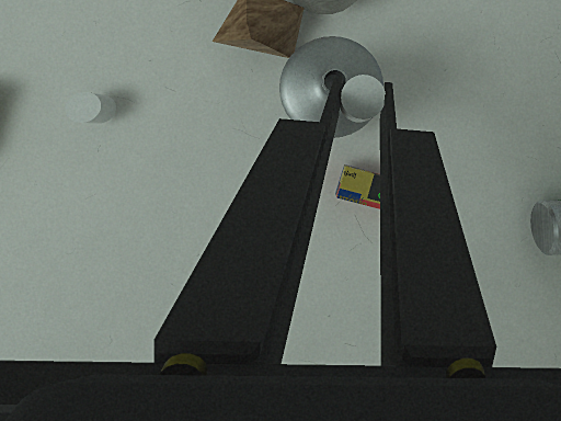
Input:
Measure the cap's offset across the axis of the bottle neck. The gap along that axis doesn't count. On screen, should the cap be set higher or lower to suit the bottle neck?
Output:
higher

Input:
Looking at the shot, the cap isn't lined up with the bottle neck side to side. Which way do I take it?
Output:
Left
